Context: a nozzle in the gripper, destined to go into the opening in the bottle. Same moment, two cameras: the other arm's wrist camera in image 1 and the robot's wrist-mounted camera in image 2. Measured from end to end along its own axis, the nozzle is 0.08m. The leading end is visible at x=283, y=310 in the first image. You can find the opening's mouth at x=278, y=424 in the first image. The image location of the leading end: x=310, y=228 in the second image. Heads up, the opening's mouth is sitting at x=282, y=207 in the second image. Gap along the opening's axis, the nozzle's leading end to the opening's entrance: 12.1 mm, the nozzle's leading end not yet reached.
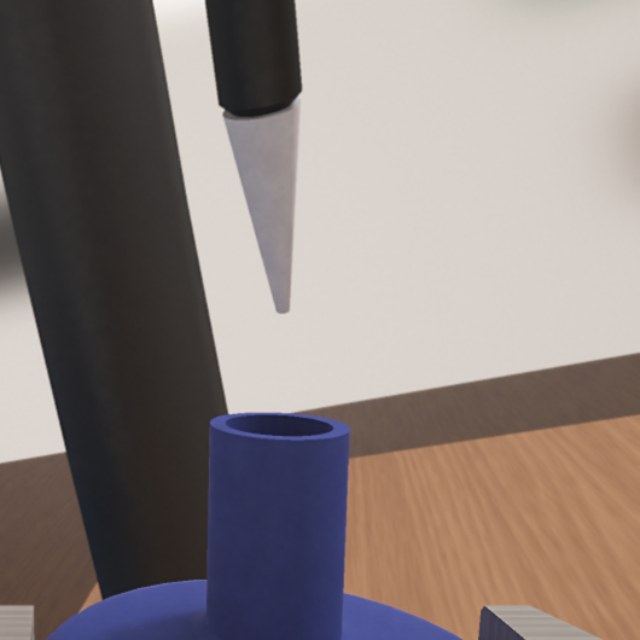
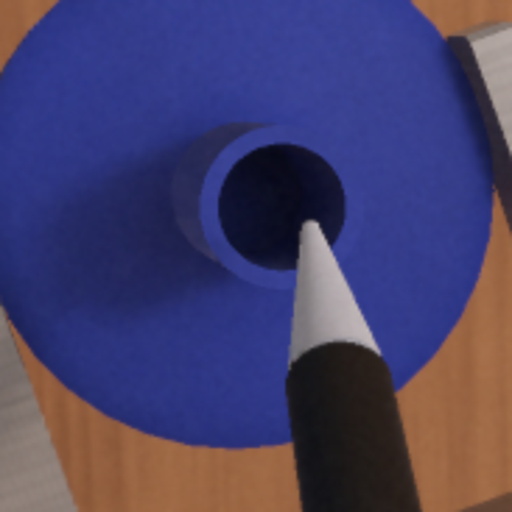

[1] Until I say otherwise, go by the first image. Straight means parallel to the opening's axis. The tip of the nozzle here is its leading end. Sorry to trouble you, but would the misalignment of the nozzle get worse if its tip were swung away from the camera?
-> Yes
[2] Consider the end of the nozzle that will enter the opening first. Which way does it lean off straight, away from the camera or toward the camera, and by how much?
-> Away from the camera, 25°
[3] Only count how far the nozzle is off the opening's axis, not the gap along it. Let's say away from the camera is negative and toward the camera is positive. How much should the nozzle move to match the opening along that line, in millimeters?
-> -1.0 mm
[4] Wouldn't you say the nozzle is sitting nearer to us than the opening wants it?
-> Yes
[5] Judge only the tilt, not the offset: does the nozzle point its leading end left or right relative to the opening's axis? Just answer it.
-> Right
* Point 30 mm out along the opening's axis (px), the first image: x=287, y=131
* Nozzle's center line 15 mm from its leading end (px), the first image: x=267, y=170
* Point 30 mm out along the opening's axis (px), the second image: x=354, y=232
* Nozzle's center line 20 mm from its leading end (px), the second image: x=335, y=370
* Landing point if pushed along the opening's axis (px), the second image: x=284, y=218
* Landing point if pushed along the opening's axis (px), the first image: x=279, y=426
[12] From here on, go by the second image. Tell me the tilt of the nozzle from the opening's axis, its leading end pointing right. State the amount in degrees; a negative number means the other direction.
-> +4
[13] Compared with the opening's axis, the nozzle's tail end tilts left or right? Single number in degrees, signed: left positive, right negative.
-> +4
